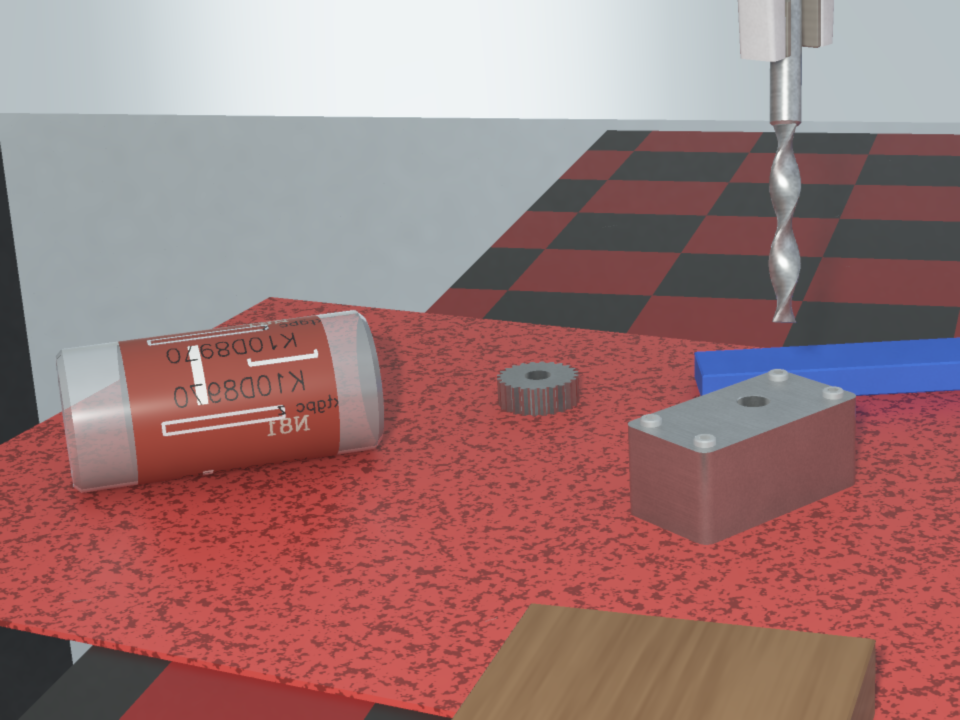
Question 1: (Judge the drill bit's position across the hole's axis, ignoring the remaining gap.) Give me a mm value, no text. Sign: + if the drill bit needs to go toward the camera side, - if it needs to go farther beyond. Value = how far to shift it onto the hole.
-12

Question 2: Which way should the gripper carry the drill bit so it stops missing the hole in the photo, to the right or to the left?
It should carry it to the left.

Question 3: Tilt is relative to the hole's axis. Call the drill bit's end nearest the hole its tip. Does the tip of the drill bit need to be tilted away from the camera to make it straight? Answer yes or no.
yes
